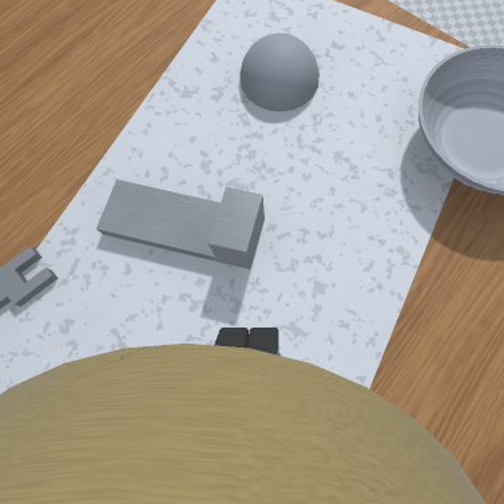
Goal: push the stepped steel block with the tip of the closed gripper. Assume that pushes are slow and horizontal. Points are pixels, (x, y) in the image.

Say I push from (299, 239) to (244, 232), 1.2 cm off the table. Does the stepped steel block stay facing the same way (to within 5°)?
Yes.
